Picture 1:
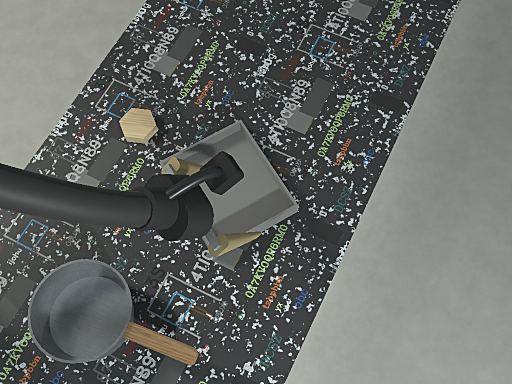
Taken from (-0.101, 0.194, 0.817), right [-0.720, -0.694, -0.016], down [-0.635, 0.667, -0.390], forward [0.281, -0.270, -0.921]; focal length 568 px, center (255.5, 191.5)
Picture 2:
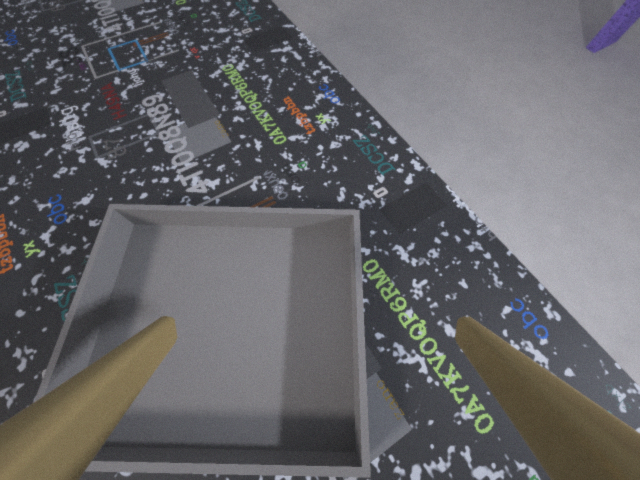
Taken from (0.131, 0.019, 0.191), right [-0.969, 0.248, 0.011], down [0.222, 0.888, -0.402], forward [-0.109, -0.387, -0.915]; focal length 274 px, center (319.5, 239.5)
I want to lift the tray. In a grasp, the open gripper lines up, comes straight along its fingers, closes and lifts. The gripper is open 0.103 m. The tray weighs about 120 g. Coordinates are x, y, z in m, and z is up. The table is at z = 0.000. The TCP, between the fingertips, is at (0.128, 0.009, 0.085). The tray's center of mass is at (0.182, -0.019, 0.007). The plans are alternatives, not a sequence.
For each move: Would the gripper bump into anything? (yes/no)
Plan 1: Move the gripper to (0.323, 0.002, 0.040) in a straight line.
no
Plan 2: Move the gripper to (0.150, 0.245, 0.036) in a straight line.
yes
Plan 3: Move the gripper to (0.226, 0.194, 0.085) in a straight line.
no
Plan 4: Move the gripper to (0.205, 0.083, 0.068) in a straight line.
no
